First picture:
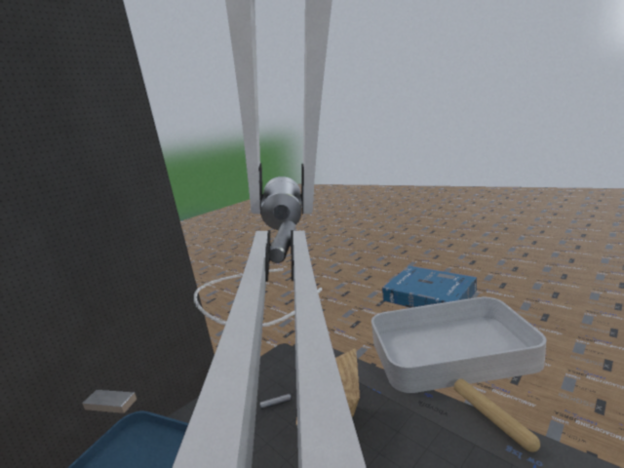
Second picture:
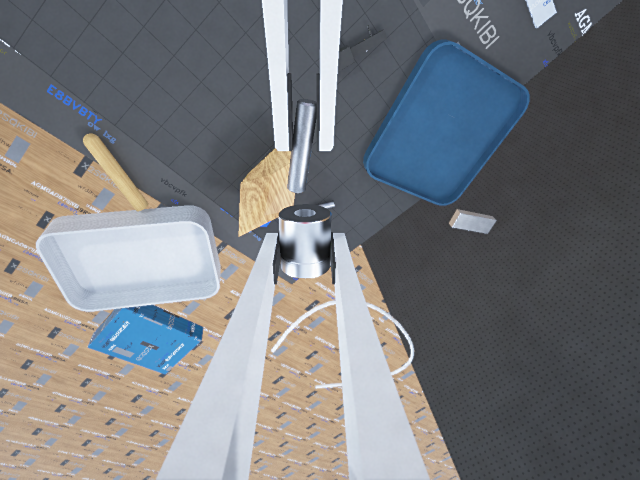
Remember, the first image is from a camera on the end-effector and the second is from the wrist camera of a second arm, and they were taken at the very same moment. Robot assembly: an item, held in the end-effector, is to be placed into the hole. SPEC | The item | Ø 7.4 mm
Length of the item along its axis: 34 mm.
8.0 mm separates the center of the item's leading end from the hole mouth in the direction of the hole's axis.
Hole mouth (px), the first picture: (281, 212)
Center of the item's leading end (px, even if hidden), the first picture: (288, 227)
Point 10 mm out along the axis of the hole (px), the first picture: (281, 221)
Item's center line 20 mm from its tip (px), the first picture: (281, 243)
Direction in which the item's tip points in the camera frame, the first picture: [0.10, -0.35, 0.93]
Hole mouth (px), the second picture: (305, 212)
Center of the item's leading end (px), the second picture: (296, 189)
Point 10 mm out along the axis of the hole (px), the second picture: (304, 188)
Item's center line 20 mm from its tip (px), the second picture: (302, 139)
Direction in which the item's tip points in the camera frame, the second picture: [-0.15, 0.82, 0.55]
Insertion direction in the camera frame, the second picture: [0.00, 0.90, 0.44]
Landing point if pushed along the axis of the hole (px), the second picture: (296, 208)
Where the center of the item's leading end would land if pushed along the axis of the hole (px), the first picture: (288, 220)

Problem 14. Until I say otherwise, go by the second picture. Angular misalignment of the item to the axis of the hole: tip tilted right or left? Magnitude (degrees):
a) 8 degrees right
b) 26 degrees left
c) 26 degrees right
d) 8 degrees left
d

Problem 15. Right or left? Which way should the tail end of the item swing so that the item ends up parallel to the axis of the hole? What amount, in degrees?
8 degrees left

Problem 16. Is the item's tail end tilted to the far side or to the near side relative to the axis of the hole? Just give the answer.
Near side

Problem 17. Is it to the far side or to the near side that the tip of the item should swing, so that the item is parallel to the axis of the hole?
Near side

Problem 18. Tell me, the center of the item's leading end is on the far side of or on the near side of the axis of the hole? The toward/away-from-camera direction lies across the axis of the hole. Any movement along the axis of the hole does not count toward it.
Far side

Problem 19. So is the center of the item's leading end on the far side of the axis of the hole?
Yes

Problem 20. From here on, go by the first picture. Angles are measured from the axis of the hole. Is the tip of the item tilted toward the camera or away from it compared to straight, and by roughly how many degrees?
Away from the camera, 8°

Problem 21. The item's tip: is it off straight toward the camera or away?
Away, by 8°.
